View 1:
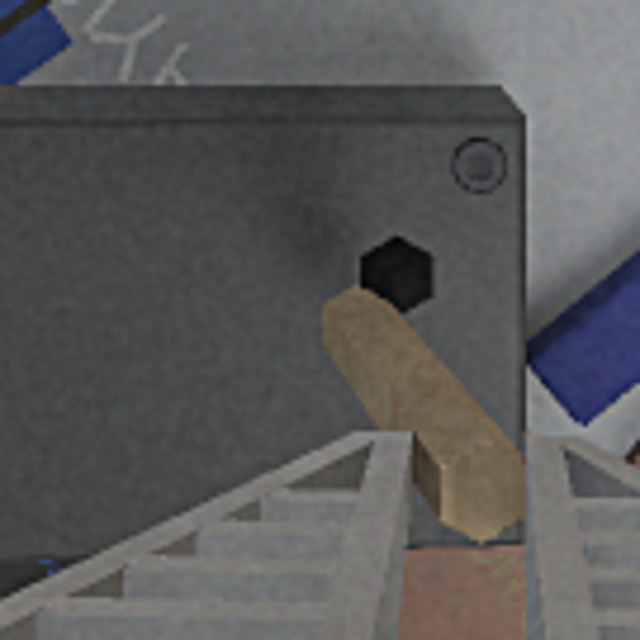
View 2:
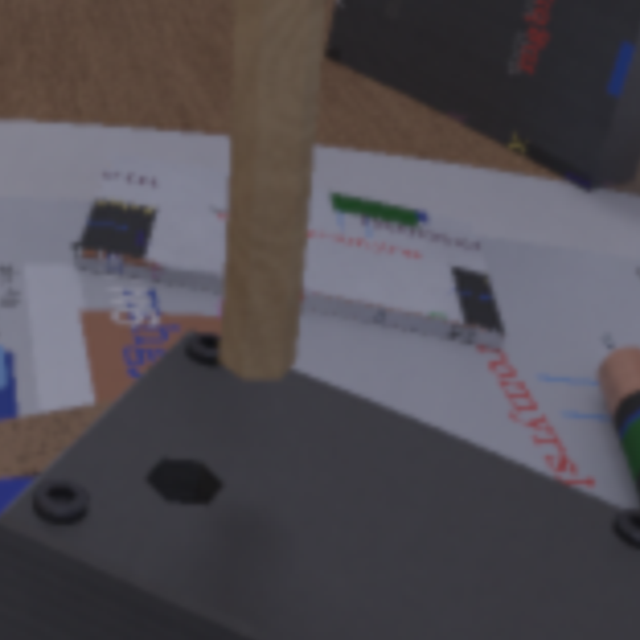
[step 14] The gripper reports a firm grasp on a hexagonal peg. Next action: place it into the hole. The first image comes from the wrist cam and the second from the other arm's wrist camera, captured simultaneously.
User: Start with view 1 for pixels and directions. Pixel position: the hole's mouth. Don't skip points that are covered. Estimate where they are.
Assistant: [397, 276]

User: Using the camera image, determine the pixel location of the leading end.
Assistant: [356, 322]

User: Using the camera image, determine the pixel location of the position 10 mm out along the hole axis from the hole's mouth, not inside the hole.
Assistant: [400, 292]

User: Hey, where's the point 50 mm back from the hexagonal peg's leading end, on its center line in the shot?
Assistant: [440, 433]

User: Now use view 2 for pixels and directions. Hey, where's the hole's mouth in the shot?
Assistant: [184, 481]

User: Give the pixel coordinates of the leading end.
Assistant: [257, 363]

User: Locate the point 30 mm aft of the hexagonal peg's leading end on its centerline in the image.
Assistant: [275, 100]

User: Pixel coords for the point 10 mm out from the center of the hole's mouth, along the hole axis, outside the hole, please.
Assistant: [198, 413]

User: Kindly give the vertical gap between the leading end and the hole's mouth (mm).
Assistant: 18 mm

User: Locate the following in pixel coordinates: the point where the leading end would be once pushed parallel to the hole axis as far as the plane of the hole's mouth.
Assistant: [228, 490]

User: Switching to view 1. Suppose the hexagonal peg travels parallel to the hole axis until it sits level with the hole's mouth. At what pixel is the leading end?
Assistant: [353, 291]

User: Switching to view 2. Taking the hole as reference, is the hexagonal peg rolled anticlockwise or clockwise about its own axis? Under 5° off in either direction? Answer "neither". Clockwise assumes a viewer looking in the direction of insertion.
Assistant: neither

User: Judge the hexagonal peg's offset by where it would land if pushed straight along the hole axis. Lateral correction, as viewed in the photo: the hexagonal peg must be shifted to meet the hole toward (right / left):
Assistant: Left

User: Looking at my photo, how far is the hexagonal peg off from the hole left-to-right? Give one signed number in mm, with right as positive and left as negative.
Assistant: +5 mm

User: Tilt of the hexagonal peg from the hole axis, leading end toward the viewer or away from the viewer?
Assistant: toward

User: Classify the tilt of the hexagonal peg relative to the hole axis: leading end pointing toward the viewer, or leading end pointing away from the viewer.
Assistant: toward

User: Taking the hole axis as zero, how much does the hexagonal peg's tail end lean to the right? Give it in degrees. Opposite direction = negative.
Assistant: -7

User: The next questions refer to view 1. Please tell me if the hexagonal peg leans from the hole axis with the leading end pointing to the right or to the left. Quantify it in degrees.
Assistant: left, 7°

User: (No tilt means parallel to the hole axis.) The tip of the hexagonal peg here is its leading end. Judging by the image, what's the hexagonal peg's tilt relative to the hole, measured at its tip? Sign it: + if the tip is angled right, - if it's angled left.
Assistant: -7°
